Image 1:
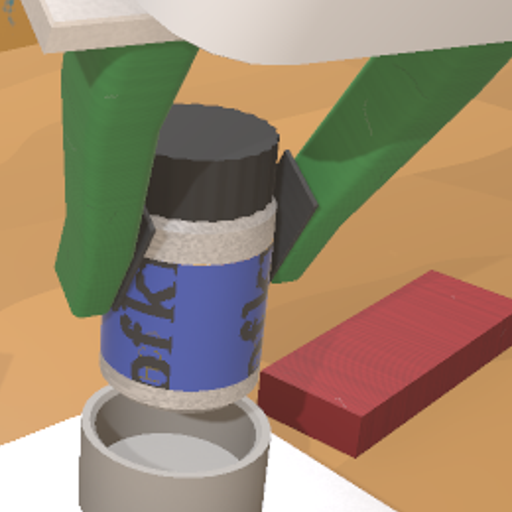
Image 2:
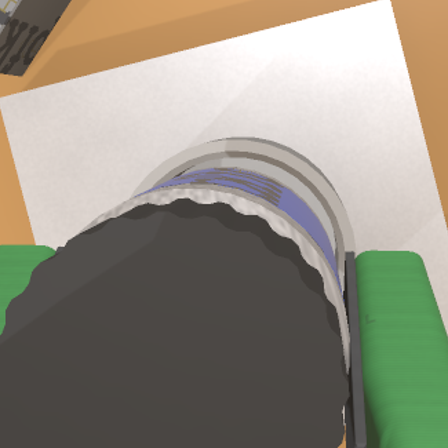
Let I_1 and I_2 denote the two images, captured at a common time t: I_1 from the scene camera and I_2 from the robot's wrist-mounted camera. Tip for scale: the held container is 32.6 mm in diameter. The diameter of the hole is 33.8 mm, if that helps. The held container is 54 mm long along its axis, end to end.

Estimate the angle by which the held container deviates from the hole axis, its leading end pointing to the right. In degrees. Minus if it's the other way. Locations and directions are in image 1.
0

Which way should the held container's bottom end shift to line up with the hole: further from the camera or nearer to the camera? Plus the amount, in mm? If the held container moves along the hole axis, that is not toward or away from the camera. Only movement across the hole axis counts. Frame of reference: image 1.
0 mm

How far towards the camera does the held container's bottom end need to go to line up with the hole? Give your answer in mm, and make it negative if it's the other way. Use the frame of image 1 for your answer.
0

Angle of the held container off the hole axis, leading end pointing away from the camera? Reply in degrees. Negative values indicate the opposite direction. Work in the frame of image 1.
0

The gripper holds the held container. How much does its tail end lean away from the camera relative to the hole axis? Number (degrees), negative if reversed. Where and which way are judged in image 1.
0

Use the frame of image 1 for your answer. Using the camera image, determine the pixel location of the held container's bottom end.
[178, 375]

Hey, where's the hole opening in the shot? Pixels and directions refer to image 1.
[175, 422]

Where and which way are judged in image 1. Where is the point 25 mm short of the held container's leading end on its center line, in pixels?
[186, 266]

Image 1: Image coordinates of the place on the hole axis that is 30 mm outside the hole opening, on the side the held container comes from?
[185, 295]

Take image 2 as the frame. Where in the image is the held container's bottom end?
[226, 275]

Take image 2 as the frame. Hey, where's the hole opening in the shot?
[234, 262]

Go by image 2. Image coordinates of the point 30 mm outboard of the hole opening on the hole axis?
[215, 302]

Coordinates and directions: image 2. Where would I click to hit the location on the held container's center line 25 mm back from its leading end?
[206, 314]

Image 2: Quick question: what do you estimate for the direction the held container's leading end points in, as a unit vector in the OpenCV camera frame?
[0.02, -0.03, 1.00]

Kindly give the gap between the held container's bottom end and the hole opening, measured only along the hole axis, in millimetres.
11

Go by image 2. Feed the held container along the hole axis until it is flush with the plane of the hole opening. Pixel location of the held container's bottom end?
[232, 262]

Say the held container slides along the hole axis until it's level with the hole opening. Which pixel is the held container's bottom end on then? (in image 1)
[174, 422]
